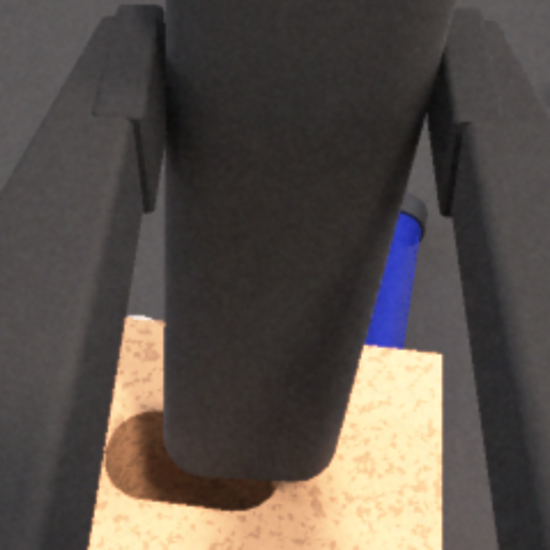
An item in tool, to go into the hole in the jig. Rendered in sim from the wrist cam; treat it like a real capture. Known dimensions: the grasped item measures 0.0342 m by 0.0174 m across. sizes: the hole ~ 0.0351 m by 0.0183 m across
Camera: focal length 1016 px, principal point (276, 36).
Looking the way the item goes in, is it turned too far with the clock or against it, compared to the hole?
Against it
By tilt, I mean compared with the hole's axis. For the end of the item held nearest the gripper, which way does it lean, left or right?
right
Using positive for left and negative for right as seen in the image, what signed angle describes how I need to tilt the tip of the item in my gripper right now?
-3°
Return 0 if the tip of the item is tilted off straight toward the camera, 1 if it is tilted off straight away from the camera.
1
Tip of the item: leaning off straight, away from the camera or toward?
Away
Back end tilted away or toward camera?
toward
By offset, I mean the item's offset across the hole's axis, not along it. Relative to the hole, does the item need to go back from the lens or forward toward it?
Forward toward the lens, 3.0 mm.
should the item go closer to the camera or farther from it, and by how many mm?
closer to the camera, 3.0 mm
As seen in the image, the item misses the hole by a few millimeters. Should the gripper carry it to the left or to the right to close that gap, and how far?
To the left, 11.2 mm
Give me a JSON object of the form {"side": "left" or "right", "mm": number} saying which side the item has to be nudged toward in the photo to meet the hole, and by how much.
{"side": "left", "mm": 11.2}
